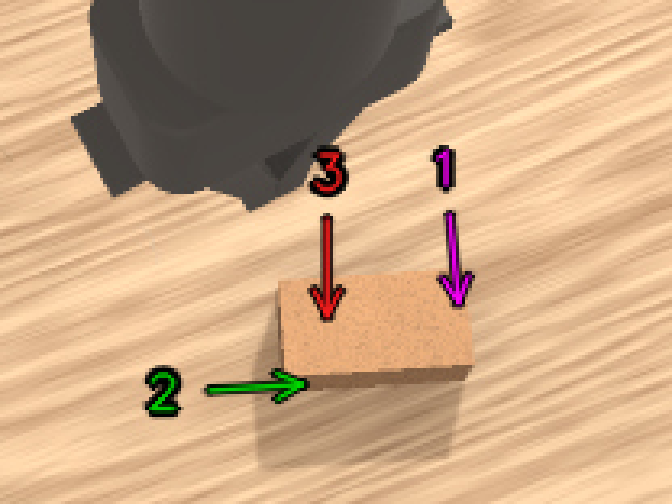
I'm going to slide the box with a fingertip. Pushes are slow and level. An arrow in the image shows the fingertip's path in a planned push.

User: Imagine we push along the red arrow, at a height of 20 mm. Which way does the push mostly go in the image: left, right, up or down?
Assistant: down

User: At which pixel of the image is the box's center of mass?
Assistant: (372, 331)

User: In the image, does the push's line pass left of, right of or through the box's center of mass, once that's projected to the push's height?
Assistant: Left of it

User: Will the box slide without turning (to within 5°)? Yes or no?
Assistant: No
